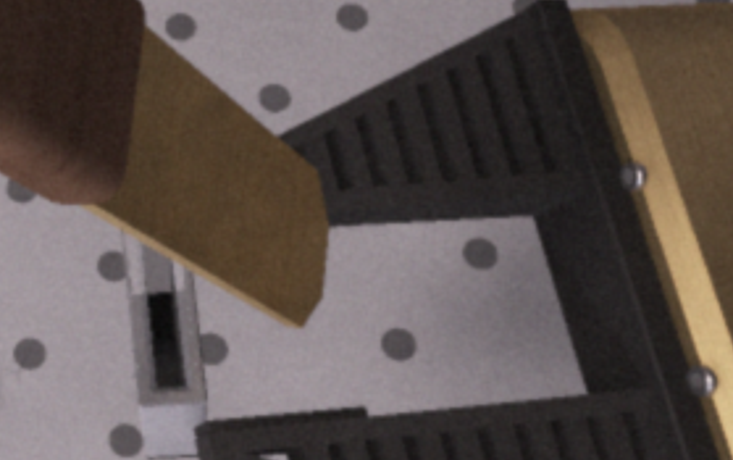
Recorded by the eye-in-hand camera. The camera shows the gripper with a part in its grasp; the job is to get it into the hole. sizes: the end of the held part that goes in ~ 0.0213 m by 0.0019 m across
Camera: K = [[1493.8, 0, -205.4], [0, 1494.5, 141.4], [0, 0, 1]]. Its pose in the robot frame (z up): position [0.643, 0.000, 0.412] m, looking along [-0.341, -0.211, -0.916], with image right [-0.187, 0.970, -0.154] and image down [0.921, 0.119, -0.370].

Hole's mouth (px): [162, 307]
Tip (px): [322, 262]
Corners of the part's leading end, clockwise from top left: [322, 228], [329, 228], [322, 296], [315, 296]
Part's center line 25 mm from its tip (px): [257, 215]
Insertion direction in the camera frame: [0.24, 0.36, 0.90]
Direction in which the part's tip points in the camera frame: [0.59, 0.29, 0.75]
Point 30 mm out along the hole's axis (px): [159, 247]
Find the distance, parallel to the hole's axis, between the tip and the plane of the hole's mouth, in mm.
Can't tell exactly from nearly end-on: about 13 to 37 mm. A look from the side would settle it.
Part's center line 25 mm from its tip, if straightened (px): [339, 203]
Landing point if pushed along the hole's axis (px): [313, 293]
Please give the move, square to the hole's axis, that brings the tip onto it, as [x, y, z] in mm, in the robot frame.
[4.7, -21.0, -1.8]
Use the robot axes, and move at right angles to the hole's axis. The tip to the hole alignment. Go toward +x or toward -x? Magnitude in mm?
4.7 mm +x
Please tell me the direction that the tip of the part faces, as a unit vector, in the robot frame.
[-0.10, 0.45, -0.89]
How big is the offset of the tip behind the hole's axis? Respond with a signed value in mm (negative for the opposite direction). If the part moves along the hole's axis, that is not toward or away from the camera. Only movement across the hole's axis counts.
5.1
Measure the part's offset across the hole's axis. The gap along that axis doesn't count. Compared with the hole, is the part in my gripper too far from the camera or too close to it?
It's too far from the camera.
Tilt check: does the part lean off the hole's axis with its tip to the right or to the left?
Right
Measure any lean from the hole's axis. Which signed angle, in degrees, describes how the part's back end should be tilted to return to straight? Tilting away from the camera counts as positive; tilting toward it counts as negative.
+5°
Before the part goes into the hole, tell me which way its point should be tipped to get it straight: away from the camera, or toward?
Toward
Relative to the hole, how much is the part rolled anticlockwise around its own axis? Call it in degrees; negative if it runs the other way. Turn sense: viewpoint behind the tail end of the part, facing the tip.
-14
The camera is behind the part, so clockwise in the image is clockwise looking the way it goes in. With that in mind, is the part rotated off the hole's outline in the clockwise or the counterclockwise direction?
It's rotated off in the clockwise direction.
